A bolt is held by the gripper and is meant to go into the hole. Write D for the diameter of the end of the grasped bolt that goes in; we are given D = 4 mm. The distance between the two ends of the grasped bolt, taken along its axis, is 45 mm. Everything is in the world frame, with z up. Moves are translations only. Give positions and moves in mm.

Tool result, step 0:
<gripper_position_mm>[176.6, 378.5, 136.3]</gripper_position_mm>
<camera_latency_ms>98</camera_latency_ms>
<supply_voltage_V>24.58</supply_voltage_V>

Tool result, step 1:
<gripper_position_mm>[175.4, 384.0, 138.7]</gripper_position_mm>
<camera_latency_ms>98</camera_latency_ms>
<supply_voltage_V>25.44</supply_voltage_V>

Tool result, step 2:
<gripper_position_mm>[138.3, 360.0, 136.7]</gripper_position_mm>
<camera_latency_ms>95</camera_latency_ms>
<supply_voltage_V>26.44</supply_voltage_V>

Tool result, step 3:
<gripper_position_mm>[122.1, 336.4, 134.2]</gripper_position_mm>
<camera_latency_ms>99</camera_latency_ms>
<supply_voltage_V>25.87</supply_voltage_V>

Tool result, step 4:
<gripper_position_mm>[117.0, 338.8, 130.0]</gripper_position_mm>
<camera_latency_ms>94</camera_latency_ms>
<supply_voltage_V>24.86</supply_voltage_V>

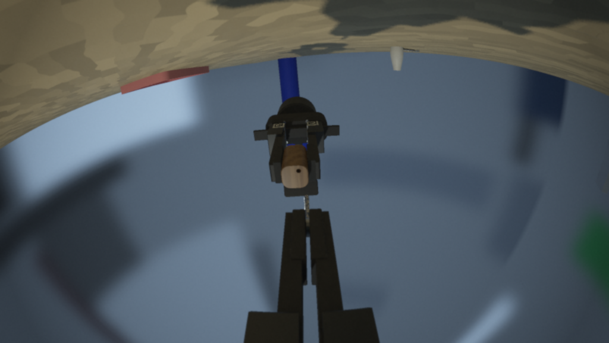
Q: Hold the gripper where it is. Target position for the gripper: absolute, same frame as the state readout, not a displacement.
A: [117.0, 338.8, 130.0]
